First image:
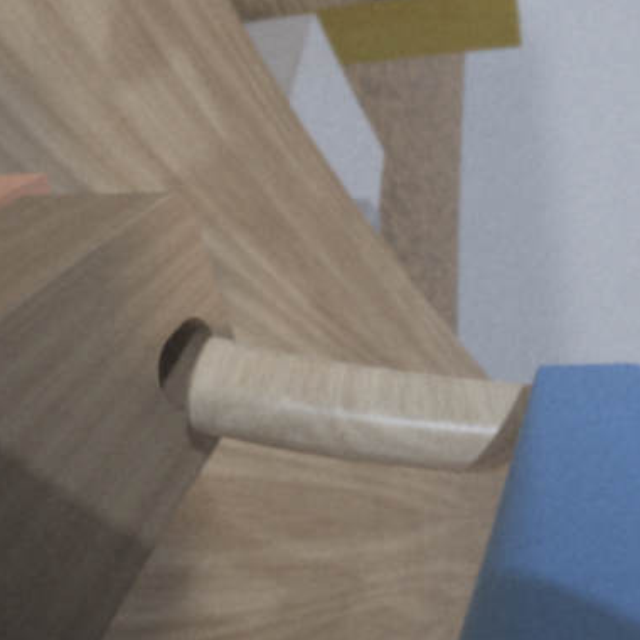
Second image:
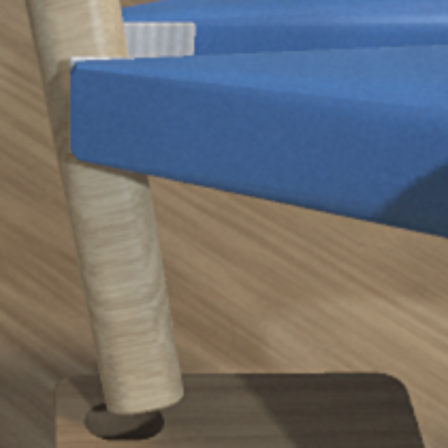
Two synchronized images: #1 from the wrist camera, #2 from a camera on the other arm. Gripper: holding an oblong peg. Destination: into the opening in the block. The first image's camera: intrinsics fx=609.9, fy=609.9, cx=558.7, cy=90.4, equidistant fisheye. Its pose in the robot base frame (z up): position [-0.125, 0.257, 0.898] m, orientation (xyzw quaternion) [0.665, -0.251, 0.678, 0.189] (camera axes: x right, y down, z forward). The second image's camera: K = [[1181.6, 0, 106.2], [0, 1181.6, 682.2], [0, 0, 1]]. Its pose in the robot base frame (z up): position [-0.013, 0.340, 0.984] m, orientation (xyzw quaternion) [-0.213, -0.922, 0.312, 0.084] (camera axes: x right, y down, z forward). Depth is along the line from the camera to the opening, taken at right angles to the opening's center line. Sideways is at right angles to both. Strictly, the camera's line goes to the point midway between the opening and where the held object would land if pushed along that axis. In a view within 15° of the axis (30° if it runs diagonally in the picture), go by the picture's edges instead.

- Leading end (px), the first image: [200, 381]
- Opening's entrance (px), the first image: [189, 363]
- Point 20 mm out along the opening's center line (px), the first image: [321, 373]
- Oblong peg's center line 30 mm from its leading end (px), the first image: [433, 421]
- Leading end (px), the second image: [145, 403]
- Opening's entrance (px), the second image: [124, 421]
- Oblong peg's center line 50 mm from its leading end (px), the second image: [89, 94]
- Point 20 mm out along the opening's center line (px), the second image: [128, 325]
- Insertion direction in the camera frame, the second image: [-0.02, 0.61, 0.79]
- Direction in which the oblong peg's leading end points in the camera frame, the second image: [0.19, 0.82, 0.54]
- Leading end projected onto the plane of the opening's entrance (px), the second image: [144, 421]
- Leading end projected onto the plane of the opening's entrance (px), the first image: [176, 378]
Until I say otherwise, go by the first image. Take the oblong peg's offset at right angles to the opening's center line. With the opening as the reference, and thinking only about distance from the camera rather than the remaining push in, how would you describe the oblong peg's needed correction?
Further from the camera
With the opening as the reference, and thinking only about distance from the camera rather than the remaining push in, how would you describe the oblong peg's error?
Closer to the camera than the target
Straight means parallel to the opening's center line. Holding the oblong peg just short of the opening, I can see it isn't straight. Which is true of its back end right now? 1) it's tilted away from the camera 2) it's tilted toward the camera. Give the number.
1
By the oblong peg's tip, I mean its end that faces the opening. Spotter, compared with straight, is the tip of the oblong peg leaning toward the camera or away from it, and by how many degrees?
Toward the camera, 21.4°
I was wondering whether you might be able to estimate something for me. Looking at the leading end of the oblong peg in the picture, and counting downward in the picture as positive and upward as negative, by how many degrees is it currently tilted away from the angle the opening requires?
-7.3°
